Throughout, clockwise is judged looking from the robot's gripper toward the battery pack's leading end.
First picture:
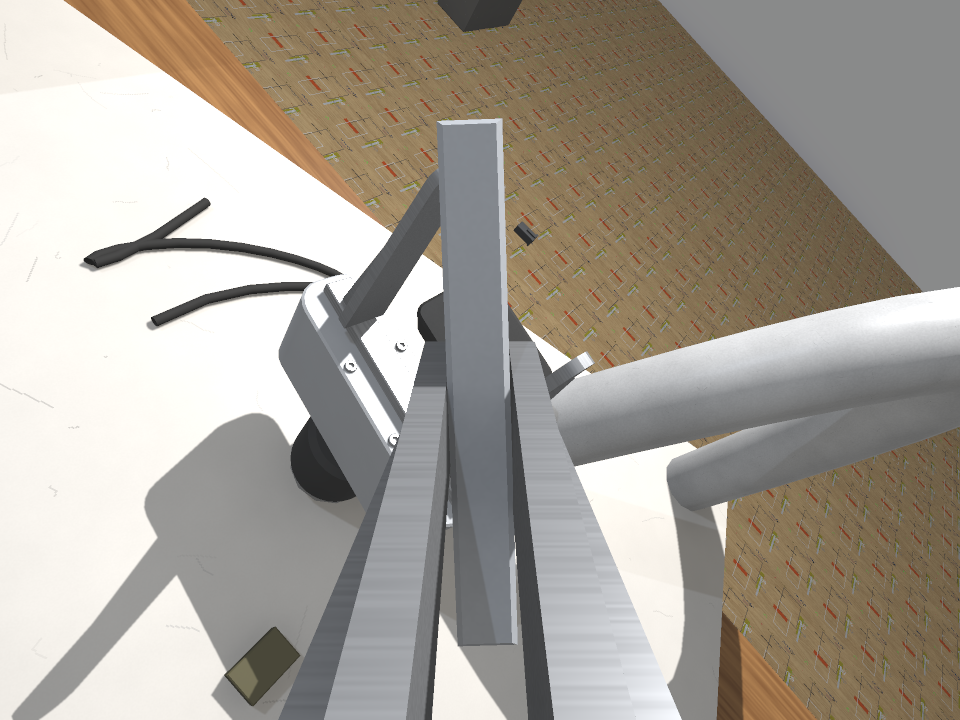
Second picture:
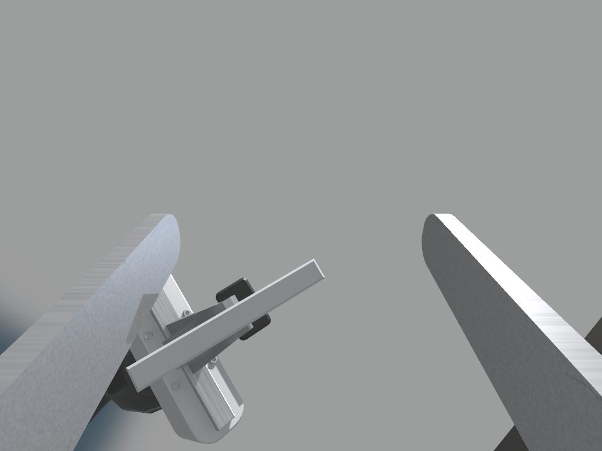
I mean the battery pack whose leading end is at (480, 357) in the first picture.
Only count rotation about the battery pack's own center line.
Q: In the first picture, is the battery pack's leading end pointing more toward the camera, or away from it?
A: away
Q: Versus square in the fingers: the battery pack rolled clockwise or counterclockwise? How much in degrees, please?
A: 2.0° counterclockwise
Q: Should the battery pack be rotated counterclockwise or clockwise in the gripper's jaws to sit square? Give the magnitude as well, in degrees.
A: 2.0° clockwise
